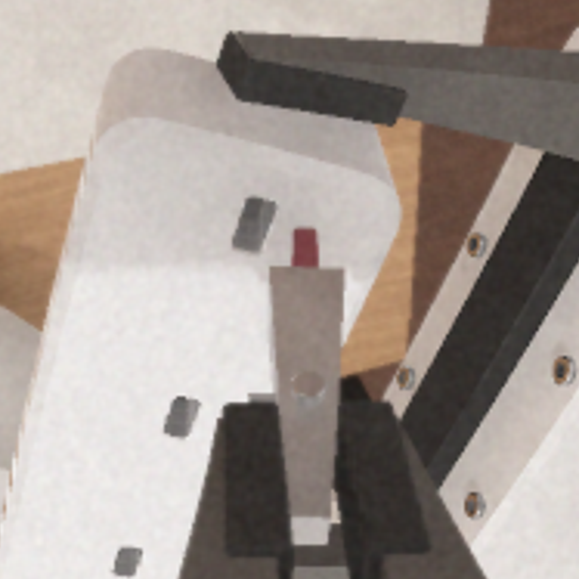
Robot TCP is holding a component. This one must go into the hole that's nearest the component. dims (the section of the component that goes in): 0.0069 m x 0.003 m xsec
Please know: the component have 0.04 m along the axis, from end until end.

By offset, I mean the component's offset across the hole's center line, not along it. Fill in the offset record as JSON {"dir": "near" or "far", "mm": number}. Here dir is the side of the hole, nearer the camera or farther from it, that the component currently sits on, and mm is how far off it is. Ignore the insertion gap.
{"dir": "far", "mm": 1.6}
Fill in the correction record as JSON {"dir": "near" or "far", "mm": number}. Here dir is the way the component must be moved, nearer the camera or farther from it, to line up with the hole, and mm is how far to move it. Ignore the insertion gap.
{"dir": "near", "mm": 1.6}
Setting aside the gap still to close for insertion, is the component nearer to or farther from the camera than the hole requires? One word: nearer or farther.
farther
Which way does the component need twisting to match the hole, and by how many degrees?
Clockwise, 18°
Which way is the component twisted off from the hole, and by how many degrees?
Counterclockwise, 18°
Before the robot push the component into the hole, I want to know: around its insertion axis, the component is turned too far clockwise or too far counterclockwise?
Too far counterclockwise
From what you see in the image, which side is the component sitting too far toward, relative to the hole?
The right
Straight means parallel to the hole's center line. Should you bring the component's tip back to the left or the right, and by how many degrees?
The left, 5°
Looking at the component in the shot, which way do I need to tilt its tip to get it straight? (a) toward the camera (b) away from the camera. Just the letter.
b
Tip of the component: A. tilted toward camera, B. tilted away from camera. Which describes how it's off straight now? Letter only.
A
